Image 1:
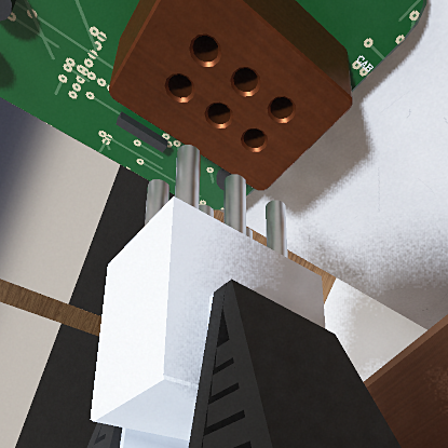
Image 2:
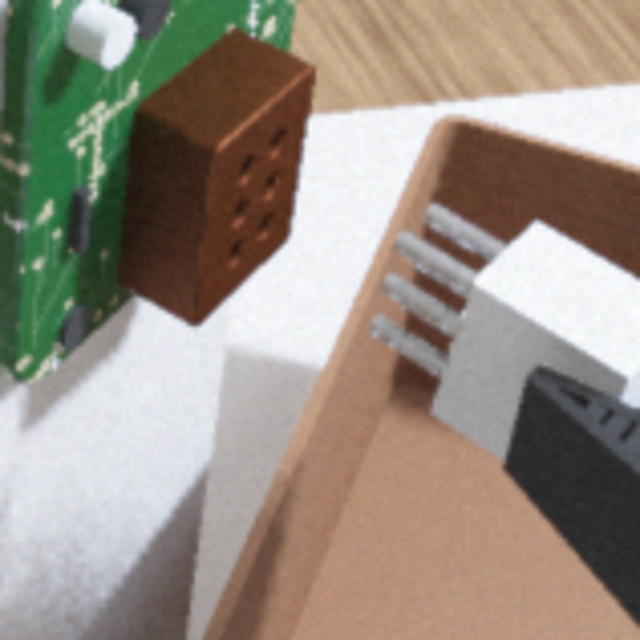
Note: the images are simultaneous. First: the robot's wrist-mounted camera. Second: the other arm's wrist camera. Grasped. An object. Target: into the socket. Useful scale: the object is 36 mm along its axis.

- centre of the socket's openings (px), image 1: [231, 99]
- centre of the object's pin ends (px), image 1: [218, 197]
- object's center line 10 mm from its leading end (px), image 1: [218, 251]
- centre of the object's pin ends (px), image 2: [401, 268]
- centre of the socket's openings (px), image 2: [256, 198]
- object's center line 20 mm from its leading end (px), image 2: [526, 345]
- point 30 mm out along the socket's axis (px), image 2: [437, 294]
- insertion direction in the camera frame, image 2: [-0.76, -0.38, 0.52]
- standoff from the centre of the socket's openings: 24.2 mm
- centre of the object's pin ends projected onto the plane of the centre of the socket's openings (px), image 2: [256, 191]
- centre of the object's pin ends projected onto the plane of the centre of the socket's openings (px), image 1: [225, 94]
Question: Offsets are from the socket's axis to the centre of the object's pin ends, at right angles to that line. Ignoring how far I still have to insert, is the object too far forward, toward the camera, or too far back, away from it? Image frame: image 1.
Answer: It's too far forward.
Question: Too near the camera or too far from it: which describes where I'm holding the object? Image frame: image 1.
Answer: Too near the camera.
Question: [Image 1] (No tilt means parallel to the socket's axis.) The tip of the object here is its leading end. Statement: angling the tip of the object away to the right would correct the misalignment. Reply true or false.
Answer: true
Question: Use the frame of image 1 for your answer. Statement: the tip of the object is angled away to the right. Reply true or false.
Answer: false
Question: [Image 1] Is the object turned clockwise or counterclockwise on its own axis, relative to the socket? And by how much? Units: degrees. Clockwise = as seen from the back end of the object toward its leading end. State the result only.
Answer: clockwise, 2 deg
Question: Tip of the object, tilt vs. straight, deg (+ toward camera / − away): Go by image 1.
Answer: 3°
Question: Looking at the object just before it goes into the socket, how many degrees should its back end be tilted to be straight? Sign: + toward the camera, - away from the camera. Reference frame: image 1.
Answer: +3°
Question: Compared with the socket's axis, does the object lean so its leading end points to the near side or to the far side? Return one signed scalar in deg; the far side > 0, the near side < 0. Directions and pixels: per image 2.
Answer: -1
